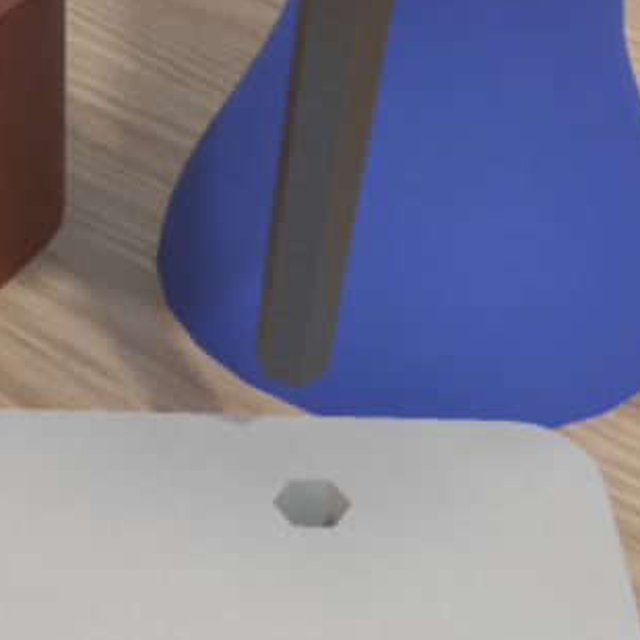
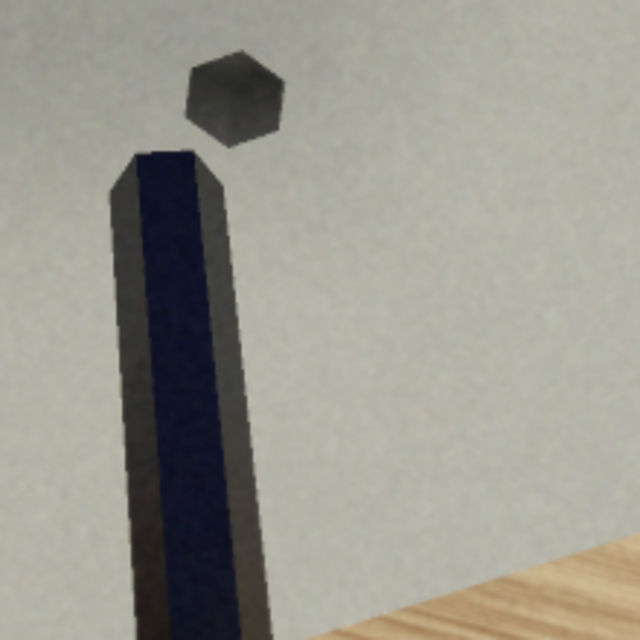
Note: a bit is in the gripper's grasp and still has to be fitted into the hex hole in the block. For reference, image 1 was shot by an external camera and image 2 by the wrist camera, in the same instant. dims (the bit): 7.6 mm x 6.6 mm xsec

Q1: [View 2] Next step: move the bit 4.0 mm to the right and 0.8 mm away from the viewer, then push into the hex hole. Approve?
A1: No. Tilt the bit's back end 8° to the left and 13° toward the viewer, pivoting on its tip. Twist it 22° anticlockwise, as seen from its back end. Then make that move, and guide it straight in.

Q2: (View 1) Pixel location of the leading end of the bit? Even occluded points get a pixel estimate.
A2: [290, 359]

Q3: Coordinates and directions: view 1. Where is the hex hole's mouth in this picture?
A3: [312, 503]

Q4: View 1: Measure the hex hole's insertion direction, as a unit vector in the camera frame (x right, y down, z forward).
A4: [-0.07, 0.82, 0.57]

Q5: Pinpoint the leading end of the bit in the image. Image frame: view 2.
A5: [166, 184]

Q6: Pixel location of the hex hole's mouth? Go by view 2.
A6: [235, 99]

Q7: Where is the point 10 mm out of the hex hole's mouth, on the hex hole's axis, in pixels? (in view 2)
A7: [228, 161]

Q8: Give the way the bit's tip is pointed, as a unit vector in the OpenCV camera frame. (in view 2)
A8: [-0.15, -0.71, 0.69]

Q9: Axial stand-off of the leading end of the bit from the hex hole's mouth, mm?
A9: 16.1 mm

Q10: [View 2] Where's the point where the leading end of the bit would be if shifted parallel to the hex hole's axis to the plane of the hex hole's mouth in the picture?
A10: [181, 82]

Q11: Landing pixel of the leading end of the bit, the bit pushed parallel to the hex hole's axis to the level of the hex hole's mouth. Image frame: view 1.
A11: [280, 484]

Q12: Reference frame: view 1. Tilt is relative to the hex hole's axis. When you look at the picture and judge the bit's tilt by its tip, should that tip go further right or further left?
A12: The tip should go further right.
